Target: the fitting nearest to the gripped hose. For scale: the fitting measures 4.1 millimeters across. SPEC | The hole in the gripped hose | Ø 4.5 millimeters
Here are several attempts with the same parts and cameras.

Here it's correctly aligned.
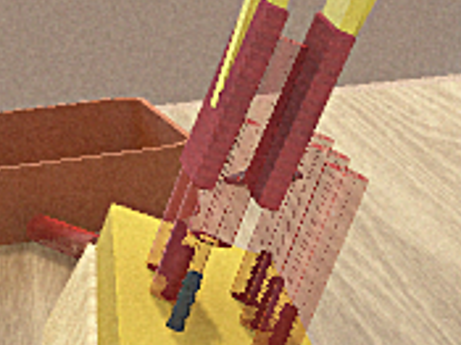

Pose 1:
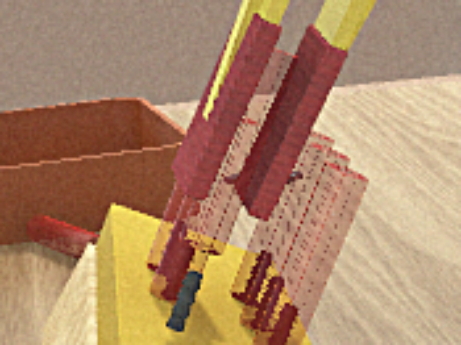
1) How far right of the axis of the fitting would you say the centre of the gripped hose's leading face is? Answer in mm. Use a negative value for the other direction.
-1.1
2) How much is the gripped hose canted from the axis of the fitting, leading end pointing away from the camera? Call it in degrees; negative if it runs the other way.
-2
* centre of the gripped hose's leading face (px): (200, 246)

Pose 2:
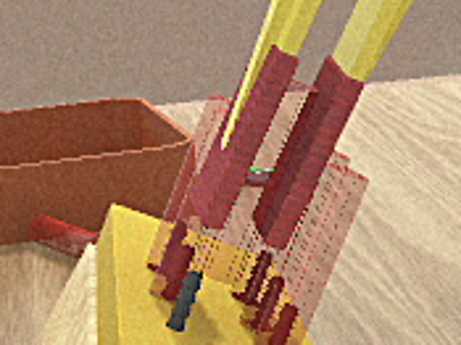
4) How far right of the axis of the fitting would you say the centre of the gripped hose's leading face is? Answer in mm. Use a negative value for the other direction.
+4.4
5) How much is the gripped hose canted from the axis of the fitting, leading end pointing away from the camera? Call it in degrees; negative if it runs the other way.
+2
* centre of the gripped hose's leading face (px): (216, 274)

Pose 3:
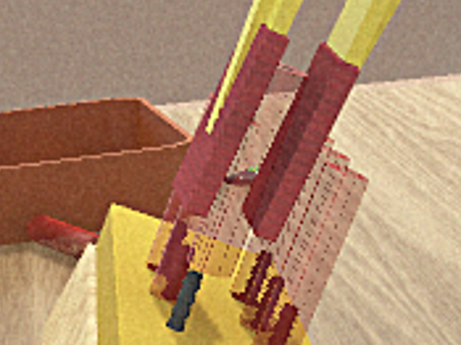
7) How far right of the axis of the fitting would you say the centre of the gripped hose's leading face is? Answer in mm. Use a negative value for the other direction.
+2.2
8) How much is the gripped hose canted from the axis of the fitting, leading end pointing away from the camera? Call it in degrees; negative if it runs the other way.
+3
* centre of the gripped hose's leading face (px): (208, 268)

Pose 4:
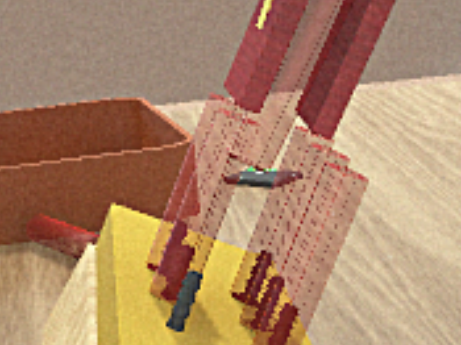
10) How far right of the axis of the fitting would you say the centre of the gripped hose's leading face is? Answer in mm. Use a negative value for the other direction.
+1.6
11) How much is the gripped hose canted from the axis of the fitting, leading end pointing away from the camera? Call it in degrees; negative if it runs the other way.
-2
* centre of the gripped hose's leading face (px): (246, 162)

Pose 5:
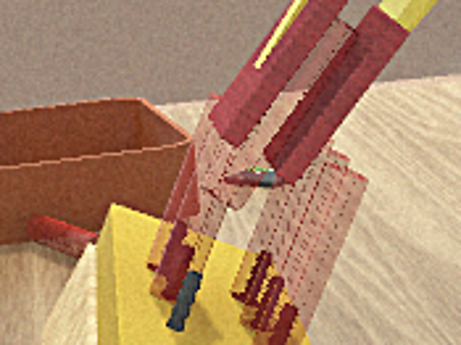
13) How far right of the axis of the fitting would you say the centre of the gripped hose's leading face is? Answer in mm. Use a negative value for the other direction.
-1.0
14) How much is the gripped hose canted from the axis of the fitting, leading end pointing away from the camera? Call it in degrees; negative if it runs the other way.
-6
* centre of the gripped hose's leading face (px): (219, 198)

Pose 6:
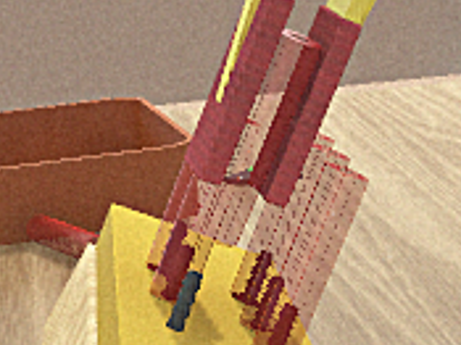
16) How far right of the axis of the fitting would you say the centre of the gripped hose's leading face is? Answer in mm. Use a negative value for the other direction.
+0.8
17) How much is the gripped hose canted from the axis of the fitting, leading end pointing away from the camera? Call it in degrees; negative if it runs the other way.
+6
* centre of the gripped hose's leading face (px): (214, 236)

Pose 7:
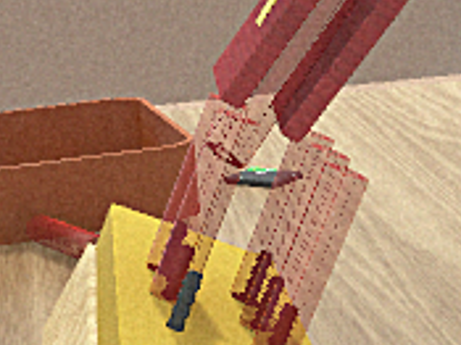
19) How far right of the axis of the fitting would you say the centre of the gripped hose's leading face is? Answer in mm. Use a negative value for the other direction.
-3.3
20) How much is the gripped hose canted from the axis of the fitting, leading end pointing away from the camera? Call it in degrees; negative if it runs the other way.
+6
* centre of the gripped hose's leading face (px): (224, 154)
